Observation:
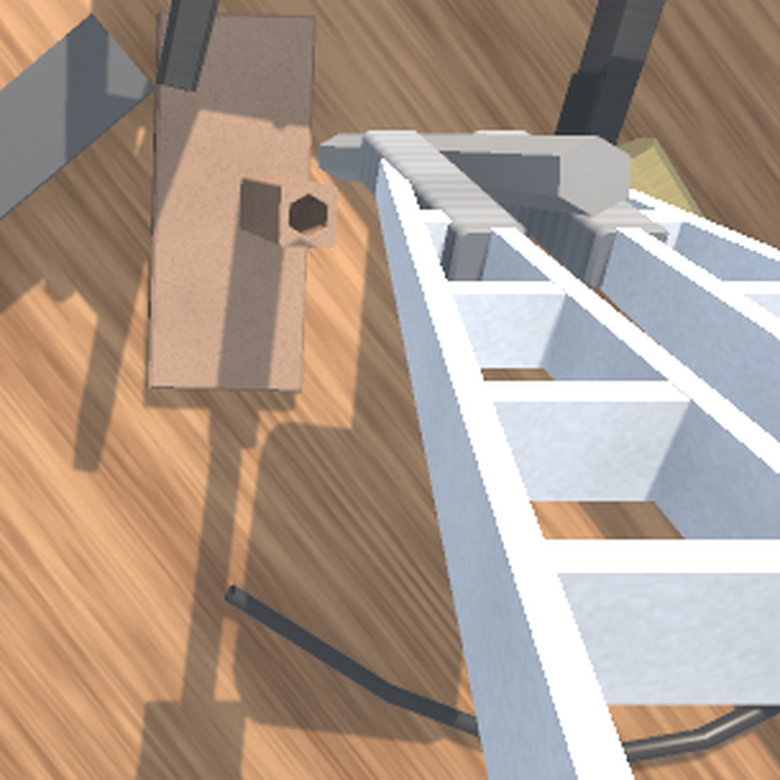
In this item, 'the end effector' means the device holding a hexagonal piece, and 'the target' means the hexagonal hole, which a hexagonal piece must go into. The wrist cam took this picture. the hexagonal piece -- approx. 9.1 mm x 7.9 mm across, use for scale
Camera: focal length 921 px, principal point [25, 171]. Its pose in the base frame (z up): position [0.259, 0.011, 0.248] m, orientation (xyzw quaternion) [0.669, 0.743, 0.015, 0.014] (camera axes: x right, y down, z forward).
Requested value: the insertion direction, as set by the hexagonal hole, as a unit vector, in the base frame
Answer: [0.00, 0.00, -1.00]
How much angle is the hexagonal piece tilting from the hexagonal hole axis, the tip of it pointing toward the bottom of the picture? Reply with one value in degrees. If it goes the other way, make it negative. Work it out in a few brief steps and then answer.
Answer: Tip at [337, 156]
50 mm back along its center line: [450, 165]
If it were straight, that would be at [450, 165]
The difference has a component of 0.0 px toward the top of the picture
At about 6.71 px/mm, that's 0.0 / 6.71 = 0.0 mm
Its back end leans asin(0.0 / 50) = 0° that way
Answer: 0
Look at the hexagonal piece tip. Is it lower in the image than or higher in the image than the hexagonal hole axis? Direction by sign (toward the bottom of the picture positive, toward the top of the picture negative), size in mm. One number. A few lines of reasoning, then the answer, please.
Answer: Tip at [337, 156], hexagonal hole at [308, 216]
Gap along the axis ≈ 16.6 mm
Pushed straight in, it lands at [312, 155]
Its miss has a component of 60.9 px toward the top of the picture
Scale that way ≈ 4.51 px/mm
Offset = 60.9 / 4.51 = 13.5 mm
Answer: -13.5
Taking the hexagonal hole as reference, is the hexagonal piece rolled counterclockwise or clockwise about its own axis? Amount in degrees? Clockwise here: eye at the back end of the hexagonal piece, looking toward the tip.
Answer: Counterclockwise, 1°
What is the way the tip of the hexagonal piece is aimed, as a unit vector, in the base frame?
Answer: [0.00, 0.00, -1.00]
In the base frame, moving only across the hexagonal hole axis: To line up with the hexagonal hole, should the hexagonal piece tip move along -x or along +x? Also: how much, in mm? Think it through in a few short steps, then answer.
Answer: Move toward the bottom of the picture ≈ 13.5 mm, along [1.00, -0.07, 0.00]
Move to the far side ≈ 1.7 mm, along [0.07, 1.00, 0.00]
x: 13.5 × 1.0 + 1.7 × 0.07 = 13.6 mm
Answer: +x, 13.6 mm
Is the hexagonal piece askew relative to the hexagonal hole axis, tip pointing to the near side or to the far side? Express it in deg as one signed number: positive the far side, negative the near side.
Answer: 0
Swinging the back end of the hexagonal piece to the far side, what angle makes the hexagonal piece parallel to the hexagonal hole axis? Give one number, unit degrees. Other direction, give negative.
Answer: 0
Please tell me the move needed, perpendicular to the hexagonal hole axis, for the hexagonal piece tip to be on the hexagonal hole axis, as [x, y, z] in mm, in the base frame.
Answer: [13.6, 0.7, 0.0]
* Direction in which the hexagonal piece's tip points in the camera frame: [0.00, -0.04, 1.00]
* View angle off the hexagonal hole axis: 18°
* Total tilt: 0°
